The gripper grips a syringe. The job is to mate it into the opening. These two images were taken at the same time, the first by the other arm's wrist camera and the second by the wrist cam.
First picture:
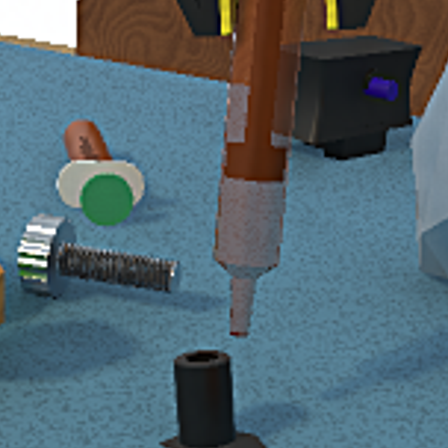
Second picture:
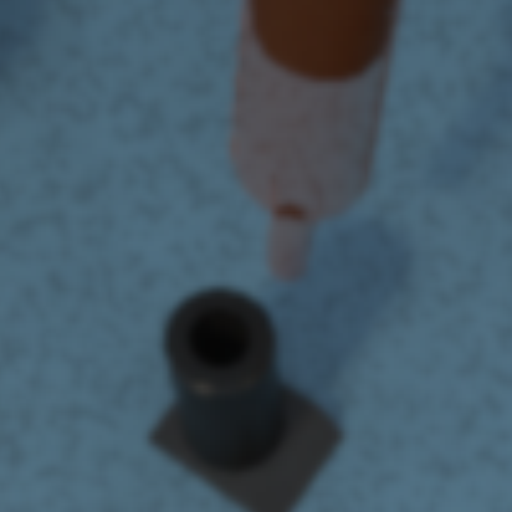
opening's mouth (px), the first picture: (201, 357)
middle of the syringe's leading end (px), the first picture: (238, 334)
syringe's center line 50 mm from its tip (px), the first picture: (265, 61)
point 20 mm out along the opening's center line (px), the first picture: (195, 250)
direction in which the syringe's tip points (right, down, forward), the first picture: [-0.09, 0.97, 0.23]
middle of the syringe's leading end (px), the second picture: (287, 264)
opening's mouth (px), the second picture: (219, 338)
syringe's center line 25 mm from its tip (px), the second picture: (314, 61)
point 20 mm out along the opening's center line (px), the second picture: (196, 207)
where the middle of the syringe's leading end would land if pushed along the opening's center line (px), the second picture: (288, 280)
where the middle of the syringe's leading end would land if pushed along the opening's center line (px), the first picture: (239, 347)

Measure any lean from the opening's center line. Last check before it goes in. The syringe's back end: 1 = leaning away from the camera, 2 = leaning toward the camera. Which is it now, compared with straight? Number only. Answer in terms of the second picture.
1

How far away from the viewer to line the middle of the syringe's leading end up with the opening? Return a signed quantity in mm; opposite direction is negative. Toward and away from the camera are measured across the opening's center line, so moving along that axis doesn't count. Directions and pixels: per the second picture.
-5.0

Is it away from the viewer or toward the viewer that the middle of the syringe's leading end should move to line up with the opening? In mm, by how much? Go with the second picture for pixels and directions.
toward, 5.0 mm

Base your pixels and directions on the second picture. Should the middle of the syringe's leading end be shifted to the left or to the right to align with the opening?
left

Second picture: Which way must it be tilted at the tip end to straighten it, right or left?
right

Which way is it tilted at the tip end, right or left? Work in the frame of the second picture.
left
